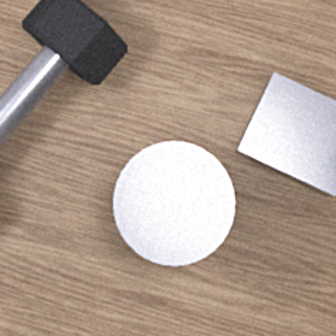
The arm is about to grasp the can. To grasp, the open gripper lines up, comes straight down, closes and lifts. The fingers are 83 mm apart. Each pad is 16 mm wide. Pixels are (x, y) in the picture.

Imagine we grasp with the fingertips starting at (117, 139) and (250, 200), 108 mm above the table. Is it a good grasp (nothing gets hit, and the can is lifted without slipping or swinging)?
Yes
